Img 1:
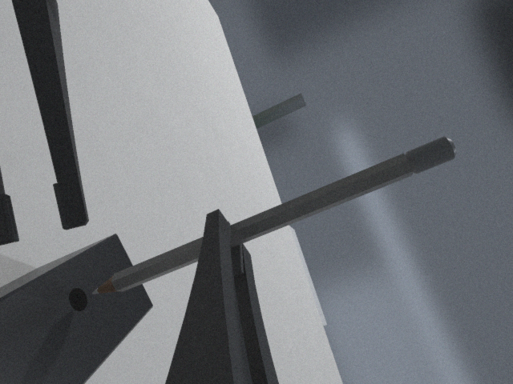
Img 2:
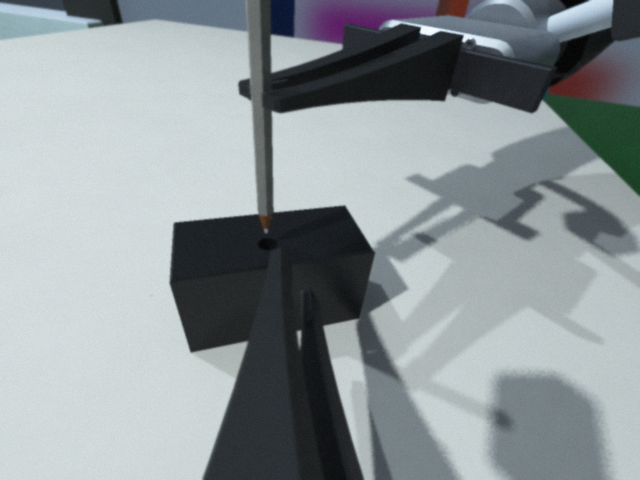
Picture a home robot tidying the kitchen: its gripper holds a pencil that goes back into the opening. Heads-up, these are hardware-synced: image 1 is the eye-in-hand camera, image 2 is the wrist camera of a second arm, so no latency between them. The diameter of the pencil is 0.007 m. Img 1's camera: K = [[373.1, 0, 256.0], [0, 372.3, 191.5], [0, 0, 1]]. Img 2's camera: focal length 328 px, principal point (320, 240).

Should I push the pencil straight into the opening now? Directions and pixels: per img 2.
Yes. It's lined up and straight, so guide it straight in.
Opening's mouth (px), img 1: (78, 299)
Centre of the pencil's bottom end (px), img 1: (93, 293)
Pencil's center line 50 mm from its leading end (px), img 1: (216, 242)
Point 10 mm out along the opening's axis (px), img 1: (100, 290)
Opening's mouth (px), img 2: (267, 243)
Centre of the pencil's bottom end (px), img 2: (266, 232)
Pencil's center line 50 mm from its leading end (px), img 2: (261, 111)
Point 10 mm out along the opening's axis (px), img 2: (267, 225)
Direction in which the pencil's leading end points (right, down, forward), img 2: [-0.08, 0.77, 0.63]
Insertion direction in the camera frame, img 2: [-0.08, 0.77, 0.63]
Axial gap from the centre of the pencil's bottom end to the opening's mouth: 6.2 mm
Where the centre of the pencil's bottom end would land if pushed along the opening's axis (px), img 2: (266, 244)
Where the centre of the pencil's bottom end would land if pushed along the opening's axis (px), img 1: (79, 298)
